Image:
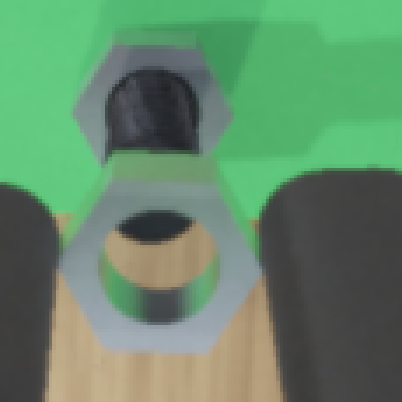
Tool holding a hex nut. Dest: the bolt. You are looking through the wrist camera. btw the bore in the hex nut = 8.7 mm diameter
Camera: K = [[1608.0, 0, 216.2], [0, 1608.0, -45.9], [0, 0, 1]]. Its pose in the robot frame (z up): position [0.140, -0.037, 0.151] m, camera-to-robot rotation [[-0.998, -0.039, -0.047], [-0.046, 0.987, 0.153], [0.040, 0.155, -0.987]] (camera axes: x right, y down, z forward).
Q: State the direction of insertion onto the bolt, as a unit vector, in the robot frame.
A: [0.00, 0.00, -1.00]
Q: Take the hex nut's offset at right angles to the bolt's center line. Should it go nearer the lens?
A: Yes
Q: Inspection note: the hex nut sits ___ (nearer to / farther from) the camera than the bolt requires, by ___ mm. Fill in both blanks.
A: Farther from, 2.8 mm
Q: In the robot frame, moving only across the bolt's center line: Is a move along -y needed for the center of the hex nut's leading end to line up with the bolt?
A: yes
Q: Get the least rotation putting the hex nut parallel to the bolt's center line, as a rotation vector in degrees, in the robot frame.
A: [2, -1, 0]
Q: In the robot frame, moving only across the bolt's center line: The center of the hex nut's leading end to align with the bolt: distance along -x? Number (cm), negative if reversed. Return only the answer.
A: -0.07
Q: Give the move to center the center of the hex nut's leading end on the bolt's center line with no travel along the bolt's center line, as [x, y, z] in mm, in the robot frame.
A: [0.7, -2.8, 0.0]
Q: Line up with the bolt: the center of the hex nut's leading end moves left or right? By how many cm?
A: left, 0.06 cm
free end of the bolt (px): [152, 196]
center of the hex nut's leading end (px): [160, 233]
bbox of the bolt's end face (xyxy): [102, 147, 203, 245]
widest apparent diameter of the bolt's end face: 102 px
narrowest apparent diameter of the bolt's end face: 97 px
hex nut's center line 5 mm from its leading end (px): [159, 258]
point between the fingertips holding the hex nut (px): [158, 231]
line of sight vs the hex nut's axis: 20 deg
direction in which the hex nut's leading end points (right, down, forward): [-0.02, -0.18, 0.98]
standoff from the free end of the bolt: 0.04 cm
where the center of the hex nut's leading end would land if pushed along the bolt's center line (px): [160, 232]
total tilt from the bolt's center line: 2 deg
